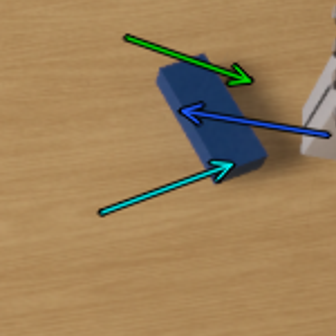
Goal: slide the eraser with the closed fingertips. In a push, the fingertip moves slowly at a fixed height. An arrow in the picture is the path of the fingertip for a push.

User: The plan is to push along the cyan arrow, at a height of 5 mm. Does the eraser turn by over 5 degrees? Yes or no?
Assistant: Yes
